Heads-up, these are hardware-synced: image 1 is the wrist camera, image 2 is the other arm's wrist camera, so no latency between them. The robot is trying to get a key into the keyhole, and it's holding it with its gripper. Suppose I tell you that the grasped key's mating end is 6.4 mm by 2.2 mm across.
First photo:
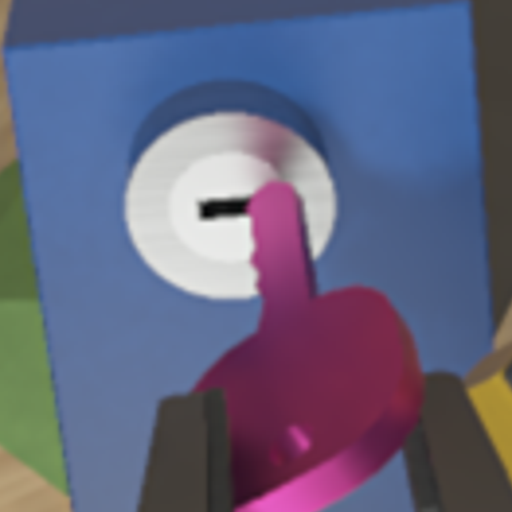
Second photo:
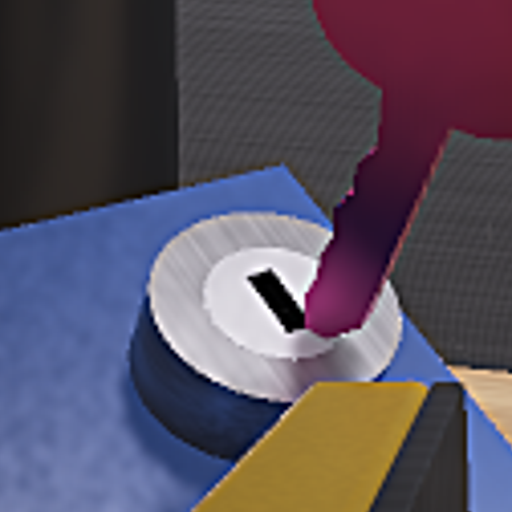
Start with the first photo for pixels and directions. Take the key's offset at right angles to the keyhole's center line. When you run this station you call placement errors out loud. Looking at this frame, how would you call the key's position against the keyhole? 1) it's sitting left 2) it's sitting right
2
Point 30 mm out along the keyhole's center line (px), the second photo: [385, 15]
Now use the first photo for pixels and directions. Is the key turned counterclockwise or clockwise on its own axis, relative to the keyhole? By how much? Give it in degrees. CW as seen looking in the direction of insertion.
Counterclockwise, 28°
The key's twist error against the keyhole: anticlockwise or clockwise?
The twist error is anticlockwise.
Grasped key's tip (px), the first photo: [269, 192]
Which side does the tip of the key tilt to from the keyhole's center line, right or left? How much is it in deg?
0°
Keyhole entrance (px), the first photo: [230, 207]
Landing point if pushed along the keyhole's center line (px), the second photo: [320, 330]
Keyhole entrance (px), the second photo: [279, 301]
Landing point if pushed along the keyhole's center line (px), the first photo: [268, 190]
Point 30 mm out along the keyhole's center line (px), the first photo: [243, 389]
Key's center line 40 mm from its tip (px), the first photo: [300, 441]
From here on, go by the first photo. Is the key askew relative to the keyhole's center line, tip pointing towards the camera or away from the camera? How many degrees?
Away, 1°
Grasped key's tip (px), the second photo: [322, 326]
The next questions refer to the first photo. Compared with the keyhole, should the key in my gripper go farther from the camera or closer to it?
It should go farther from the camera.
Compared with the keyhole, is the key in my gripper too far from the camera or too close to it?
It's too close to the camera.
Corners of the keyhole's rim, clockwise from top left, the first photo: [195, 199], [262, 193], [264, 215], [198, 221]
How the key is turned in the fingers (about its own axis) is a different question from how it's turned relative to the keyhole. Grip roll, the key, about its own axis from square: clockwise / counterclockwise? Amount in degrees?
Counterclockwise, 28°
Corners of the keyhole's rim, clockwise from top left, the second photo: [245, 277], [271, 269], [313, 325], [287, 334]
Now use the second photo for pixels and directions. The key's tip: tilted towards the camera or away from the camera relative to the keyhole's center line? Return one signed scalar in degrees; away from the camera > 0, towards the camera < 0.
-1
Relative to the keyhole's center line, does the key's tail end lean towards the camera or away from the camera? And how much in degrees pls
Away, 1°
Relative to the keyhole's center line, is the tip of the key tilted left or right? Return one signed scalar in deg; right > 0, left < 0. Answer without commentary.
-1
